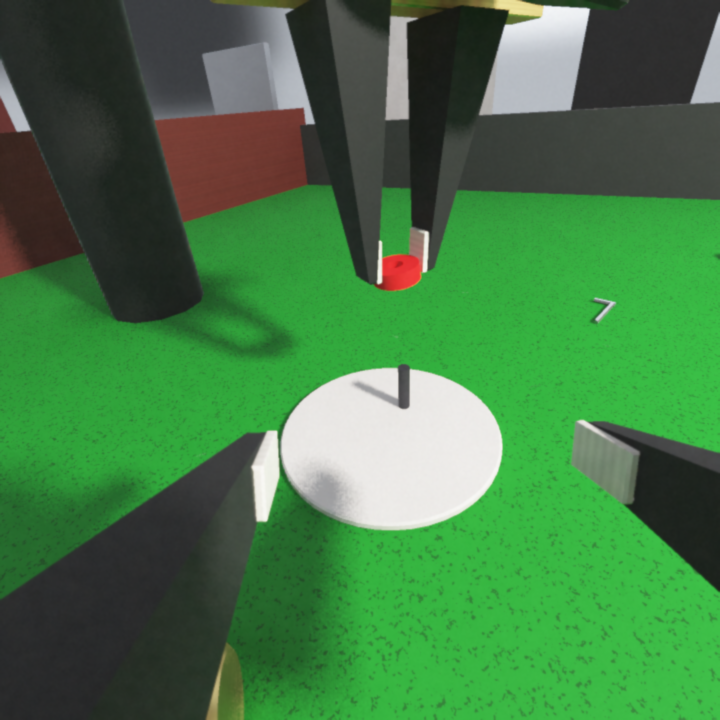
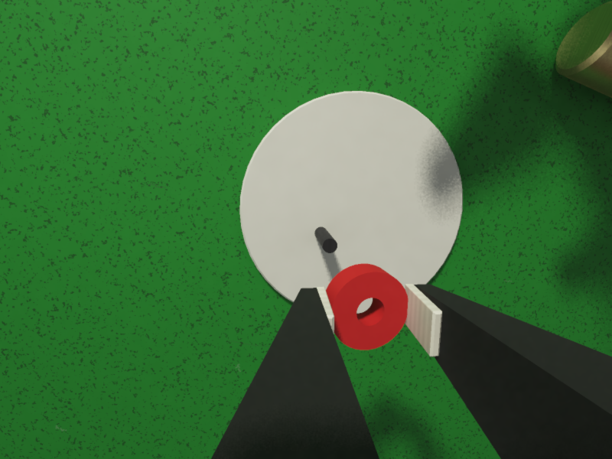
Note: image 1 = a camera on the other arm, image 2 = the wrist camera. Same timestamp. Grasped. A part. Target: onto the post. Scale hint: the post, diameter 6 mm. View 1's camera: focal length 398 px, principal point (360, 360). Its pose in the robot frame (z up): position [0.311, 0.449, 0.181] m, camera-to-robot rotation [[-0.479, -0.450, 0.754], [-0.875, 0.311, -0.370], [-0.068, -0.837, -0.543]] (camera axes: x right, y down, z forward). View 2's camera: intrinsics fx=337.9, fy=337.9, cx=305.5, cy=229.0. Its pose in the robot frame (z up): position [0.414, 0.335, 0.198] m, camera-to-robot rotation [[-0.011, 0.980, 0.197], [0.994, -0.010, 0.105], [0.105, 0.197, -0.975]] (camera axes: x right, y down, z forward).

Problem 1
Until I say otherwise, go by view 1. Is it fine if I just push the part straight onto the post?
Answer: Not yet. Tilt the part's rear end 6° right and 3° away from the camera, pivoting on its leading end. Shift the part 2.6 mm right and 3.2 mm towards the camera. Then slide it straight on.
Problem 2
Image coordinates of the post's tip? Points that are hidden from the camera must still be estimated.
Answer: (403, 367)
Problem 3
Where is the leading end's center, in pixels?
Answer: (396, 279)
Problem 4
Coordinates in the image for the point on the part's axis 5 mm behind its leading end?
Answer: (395, 269)
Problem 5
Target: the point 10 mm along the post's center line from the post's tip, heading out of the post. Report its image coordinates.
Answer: (403, 350)
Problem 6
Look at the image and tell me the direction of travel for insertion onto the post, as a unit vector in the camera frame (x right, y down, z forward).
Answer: [0.07, 0.84, 0.54]
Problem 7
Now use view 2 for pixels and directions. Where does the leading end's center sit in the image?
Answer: (359, 300)
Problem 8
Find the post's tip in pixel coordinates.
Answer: (330, 245)
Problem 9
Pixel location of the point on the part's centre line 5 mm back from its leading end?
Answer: (367, 308)
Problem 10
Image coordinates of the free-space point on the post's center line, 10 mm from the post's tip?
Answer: (334, 252)
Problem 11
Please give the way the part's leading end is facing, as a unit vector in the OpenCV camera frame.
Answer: [-0.23, -0.20, 0.95]
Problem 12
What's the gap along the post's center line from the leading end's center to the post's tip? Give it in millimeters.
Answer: 44.6 mm
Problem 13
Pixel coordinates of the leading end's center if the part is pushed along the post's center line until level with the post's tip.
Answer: (330, 255)
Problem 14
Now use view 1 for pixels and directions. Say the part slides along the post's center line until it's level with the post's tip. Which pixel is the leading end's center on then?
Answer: (398, 363)
